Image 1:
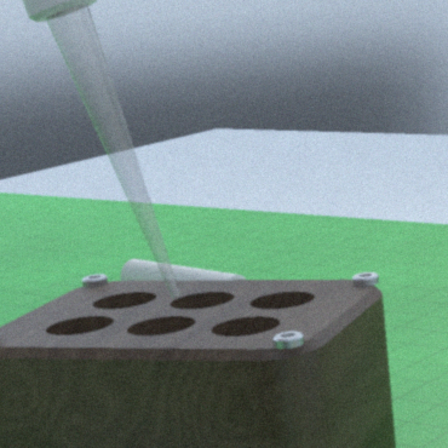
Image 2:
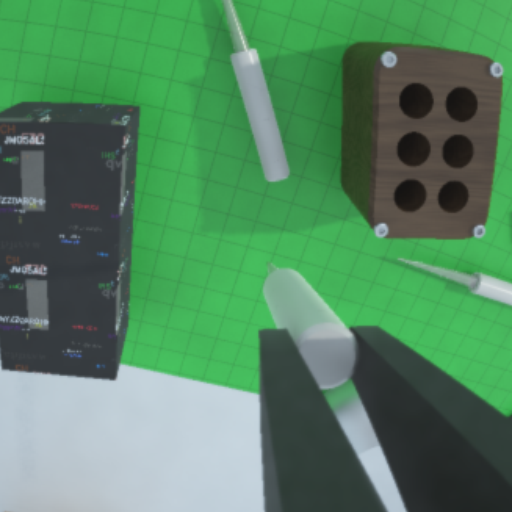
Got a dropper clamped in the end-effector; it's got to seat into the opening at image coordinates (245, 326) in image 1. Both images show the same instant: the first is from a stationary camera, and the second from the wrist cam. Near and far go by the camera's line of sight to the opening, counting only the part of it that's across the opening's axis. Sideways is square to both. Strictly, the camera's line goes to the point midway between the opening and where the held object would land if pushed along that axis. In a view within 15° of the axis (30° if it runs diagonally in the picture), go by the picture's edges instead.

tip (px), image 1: (176, 296)
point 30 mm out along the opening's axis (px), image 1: (232, 193)
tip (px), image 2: (268, 263)
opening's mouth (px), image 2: (410, 195)
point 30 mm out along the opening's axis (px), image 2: (435, 220)
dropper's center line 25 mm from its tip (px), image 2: (274, 273)
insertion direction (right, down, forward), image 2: [0.02, -0.58, 0.82]
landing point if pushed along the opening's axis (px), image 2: (262, 239)
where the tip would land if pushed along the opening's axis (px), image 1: (191, 435)

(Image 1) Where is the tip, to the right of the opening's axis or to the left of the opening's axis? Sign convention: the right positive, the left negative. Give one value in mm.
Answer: -12.6

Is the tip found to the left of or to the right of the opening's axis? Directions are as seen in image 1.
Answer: left

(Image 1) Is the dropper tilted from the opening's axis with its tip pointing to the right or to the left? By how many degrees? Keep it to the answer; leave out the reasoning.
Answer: 15° right

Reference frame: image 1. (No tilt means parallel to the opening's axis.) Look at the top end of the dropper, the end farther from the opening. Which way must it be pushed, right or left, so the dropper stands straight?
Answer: Right

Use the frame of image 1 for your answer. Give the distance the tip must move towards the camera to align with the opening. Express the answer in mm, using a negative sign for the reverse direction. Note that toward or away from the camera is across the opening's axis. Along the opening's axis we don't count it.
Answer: -66.4

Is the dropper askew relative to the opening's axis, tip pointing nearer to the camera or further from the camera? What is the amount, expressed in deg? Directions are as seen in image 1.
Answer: 7° nearer

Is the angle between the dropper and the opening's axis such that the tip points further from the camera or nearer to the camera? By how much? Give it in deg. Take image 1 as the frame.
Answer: 7° nearer

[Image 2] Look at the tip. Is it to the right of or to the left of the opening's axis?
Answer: left

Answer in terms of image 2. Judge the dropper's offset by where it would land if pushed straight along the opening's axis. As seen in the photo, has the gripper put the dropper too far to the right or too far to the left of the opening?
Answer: It has put it too far to the left.
